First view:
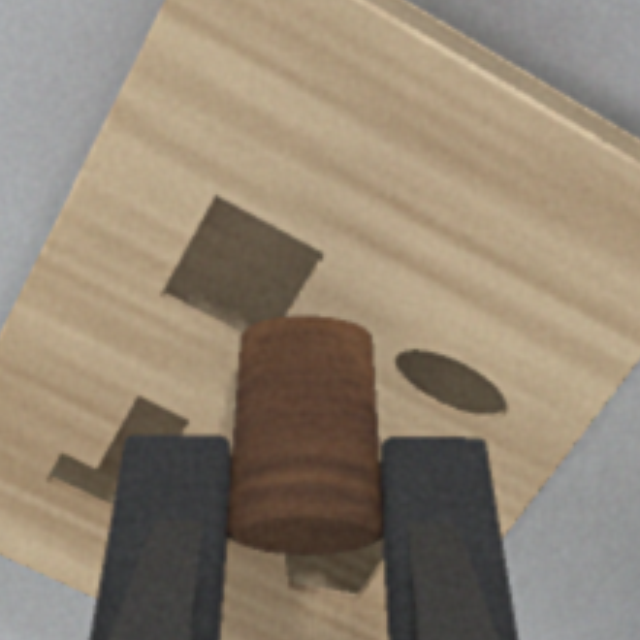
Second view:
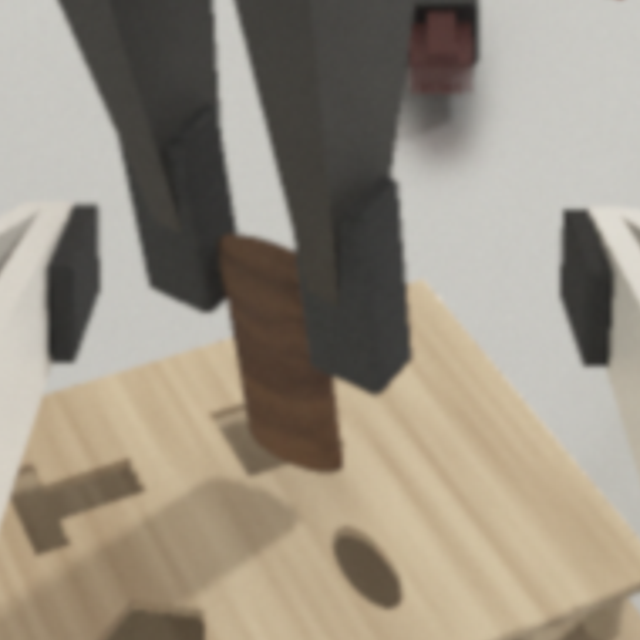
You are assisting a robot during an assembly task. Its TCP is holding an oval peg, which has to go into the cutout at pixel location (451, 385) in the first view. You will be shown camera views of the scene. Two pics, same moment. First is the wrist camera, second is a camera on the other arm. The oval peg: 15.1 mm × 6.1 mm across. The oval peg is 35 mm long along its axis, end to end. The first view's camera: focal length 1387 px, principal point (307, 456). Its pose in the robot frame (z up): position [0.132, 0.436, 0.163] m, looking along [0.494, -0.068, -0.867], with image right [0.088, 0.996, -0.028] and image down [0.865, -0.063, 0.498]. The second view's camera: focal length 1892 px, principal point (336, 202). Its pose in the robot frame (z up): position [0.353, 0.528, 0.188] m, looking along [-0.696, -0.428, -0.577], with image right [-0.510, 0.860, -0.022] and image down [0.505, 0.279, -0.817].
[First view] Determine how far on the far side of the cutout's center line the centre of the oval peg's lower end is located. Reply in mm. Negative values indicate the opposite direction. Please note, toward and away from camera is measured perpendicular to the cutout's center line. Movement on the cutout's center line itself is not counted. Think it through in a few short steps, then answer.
The first view: leading end at (306, 335), cutout at (451, 385)
The second view: leading end at (296, 448), cutout at (367, 566)
Let g be the gap along the axis, d the offset away from the first view's camera, and s the offset to the right in the first view
s ≈ -16.7 mm
In the first view it looks -8.0 mm out along the axis: 0.46 g + 0.88 d + 0.1 s = -8.0
In the second view it looks 15.4 mm out along the axis: 0.69 g - 0.61 d - 0.38 s = 15.4
Solving: g = 4.6 mm, d = -9.6 mm
So: -9.6

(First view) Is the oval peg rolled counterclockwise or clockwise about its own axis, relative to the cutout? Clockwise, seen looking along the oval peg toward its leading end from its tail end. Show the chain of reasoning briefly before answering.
Across its leading end, its midline runs from (248, 334) to (365, 335)
Matched to the cutout, that would run from (254, 310) to (357, 359)
So it's rolled about 29° counterclockwise
So: Counterclockwise

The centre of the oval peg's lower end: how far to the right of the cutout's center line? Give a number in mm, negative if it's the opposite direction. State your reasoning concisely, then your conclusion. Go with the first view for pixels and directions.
Leading end at (306, 335), cutout at (451, 385)
Gap along the axis ≈ 4.5 mm
Pushed straight in, it lands at (307, 319)
Its miss has a component of 140.8 px left
Scale that way ≈ 8.44 px/mm
Offset = 140.8 / 8.44 = 16.7 mm
So: -16.7

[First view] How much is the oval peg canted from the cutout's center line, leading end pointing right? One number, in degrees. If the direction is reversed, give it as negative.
-1

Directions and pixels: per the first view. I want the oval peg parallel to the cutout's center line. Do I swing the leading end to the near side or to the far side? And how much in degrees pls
Far side, 8°
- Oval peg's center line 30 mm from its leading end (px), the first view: (305, 502)
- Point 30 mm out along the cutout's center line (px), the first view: (469, 520)
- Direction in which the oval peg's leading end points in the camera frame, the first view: [0.00, -0.61, 0.79]
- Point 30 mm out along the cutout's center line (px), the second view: (363, 384)
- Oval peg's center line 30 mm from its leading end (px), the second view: (272, 286)
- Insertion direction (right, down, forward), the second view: [0.02, 0.82, 0.58]
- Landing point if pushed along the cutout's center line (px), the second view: (297, 473)
